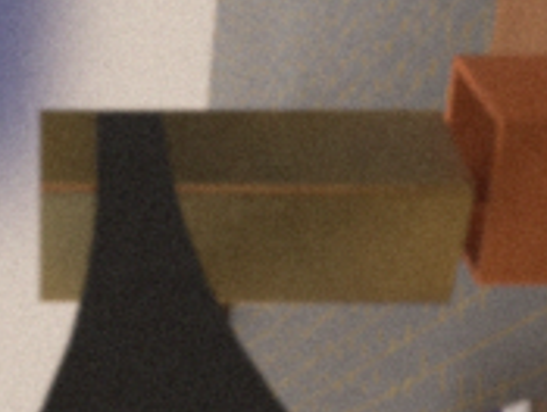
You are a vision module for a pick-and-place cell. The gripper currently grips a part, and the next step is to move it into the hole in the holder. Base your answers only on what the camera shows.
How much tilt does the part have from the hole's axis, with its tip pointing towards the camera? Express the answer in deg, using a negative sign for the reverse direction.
0

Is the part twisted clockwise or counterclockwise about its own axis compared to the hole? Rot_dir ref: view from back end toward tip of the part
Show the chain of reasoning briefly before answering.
Across its tip, its midline runs from (433, 263) to (456, 145)
Matched to the hole, that would run from (436, 269) to (453, 139)
So it's rolled about 10° clockwise
=> clockwise

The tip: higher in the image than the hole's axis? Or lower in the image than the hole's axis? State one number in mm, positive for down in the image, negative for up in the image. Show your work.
Tip at (444, 205), hole at (466, 166)
Gap along the axis ≈ 3.2 mm
Pushed straight in, it lands at (468, 206)
Its miss has a component of 39.1 px down in the image
Scale that way ≈ 7.28 px/mm
Offset = 39.1 / 7.28 = 5.4 mm
=> 5.4

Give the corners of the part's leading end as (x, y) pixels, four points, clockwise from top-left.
(439, 105), (474, 189), (449, 309), (418, 220)

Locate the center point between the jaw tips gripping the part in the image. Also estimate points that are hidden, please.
(124, 195)

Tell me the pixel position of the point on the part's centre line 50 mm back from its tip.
(79, 204)

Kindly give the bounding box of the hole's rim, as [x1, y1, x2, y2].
[438, 66, 498, 273]

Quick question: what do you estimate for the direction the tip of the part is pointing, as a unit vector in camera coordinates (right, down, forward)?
[1.00, 0.00, -0.03]
